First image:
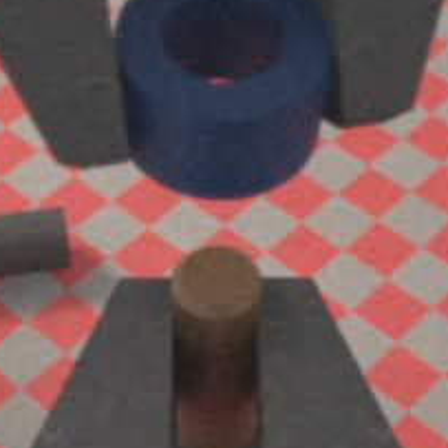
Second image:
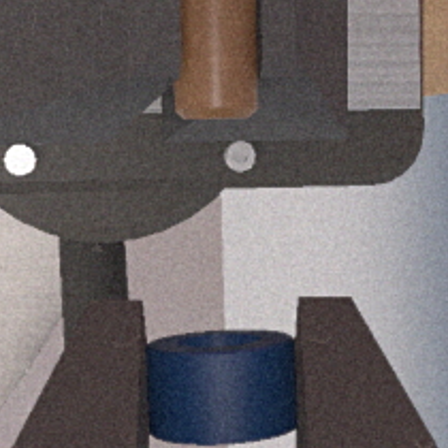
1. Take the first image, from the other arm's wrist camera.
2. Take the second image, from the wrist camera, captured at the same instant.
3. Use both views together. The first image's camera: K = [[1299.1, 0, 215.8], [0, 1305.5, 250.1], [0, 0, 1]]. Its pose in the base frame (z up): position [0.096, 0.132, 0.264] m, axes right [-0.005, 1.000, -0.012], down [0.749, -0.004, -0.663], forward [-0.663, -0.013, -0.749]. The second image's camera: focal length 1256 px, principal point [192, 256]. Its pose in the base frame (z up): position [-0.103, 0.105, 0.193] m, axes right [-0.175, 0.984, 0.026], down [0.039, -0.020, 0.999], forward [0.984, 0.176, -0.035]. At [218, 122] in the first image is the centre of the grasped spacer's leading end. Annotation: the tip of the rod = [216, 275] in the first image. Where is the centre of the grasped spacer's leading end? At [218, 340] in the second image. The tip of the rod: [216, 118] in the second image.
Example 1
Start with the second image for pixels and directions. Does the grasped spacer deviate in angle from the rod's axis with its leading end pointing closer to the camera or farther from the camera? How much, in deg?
0°
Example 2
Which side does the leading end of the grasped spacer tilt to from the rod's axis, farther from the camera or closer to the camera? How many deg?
0°
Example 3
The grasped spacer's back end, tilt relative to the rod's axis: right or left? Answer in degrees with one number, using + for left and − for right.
-2
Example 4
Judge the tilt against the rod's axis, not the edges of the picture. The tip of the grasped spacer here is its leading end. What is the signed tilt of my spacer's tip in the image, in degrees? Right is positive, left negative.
-2°
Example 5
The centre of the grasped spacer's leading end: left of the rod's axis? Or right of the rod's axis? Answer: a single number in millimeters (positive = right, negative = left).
-0.1
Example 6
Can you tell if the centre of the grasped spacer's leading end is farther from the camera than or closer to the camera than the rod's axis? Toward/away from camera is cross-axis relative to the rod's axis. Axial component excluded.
Farther
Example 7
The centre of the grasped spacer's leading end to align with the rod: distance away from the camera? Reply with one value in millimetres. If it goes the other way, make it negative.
-1.3
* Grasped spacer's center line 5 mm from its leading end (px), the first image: [221, 77]
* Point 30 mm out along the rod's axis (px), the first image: [216, 40]
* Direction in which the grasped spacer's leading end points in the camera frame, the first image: [-0.04, 0.58, 0.81]
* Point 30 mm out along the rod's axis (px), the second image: [221, 414]
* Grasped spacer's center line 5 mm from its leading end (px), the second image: [221, 388]
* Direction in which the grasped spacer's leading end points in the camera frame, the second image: [-0.06, -0.99, -0.08]
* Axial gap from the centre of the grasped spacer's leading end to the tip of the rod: 22.6 mm
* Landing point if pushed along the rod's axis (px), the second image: [215, 119]
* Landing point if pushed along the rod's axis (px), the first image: [217, 287]
